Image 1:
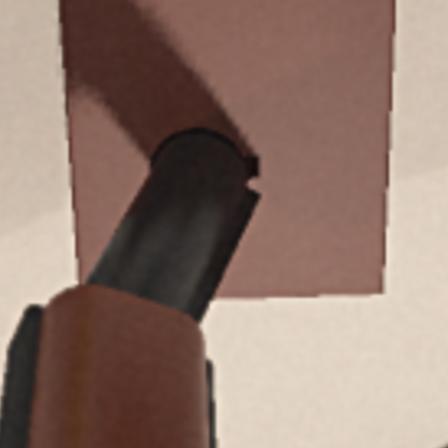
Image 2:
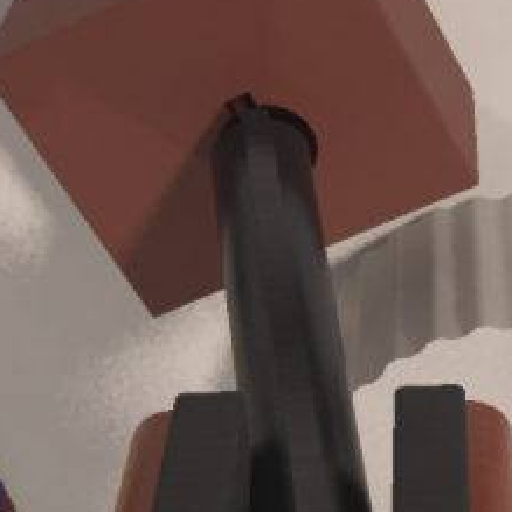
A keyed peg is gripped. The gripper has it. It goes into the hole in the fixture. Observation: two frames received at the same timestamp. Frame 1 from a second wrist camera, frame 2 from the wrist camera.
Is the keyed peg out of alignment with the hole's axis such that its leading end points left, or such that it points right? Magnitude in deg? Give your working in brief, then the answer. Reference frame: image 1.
Leading end at (202,173)
20 mm back along its center line: (147,275)
If it were straight, that would be at (207,273)
The difference has a component of 59.8 px left
At about 9.37 px/mm, that's 59.8 / 9.37 = 6.4 mm
Its rear end leans asin(6.4 / 20) = 19° that way, so its leading end points right
Answer: right, 19°
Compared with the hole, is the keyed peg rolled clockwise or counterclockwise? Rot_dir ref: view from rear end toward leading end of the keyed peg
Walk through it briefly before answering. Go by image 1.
Across its leading end, its midline runs from (154,148) to (250,199)
Matched to the hole, that would run from (151,165) to (255,181)
So it's rolled about 24° clockwise
Answer: clockwise
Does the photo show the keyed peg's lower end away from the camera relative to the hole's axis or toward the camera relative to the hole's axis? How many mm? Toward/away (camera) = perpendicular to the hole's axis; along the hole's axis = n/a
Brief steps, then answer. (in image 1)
Image 1: leading end at (202,173), hole at (197,169)
Image 2: leading end at (259,154), hole at (267,148)
Let g be the gap along the axis, d the offset away from image 1's camera, and s the offset to the right in image 1
s ≈ 0.7 mm
In image 1 it looks 0.6 mm out along the axis: 0.53 g + 0.85 d = 0.6
In image 2 it looks 0.8 mm out along the axis: 0.51 g - 0.52 d - 0.69 s = 0.8
Solving: g = 2.0 mm, d = -0.5 mm
Answer: toward, 0.5 mm
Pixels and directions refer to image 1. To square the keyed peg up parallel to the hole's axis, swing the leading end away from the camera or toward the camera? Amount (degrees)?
away, 2°
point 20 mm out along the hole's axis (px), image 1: (200,267)
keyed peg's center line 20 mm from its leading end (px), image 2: (279,291)
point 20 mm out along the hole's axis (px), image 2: (251,246)
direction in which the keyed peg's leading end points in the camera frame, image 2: [-0.20, -0.68, 0.71]
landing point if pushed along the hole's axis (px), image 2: (260,146)
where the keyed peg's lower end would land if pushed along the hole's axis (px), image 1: (202,165)
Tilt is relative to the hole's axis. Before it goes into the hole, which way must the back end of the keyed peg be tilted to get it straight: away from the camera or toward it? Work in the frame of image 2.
The back end must be tilted 14° toward the camera.
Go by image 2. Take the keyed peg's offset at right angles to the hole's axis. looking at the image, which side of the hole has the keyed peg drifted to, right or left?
left
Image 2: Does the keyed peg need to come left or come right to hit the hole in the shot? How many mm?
Right, 0.8 mm
